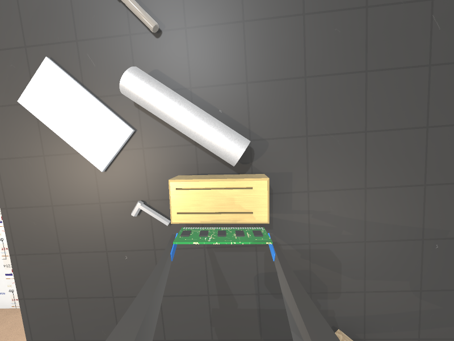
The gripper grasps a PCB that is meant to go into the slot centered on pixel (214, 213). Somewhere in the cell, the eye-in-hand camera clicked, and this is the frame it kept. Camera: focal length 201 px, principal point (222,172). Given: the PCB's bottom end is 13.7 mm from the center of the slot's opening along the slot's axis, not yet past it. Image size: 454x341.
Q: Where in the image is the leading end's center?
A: (222,228)
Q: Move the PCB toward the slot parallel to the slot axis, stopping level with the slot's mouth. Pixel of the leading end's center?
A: (223,222)
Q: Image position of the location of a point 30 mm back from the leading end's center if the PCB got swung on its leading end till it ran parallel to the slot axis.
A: (220,244)
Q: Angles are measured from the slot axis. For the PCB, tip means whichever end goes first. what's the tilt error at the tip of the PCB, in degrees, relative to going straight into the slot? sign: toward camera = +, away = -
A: -3°
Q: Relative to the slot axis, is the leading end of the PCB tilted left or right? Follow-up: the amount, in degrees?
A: Left, 3 deg
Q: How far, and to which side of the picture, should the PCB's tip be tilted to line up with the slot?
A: 3° to the right
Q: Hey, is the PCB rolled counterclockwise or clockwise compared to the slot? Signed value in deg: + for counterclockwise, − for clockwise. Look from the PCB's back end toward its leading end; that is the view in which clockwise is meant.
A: -1
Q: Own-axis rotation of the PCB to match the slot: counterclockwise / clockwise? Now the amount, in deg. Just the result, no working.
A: Counterclockwise, 1 deg
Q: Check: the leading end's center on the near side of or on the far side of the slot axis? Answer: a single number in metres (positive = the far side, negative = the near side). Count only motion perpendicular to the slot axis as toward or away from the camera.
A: 0.0065
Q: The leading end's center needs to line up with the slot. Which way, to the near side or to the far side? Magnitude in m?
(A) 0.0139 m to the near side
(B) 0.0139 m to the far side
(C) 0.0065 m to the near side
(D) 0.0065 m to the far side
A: C
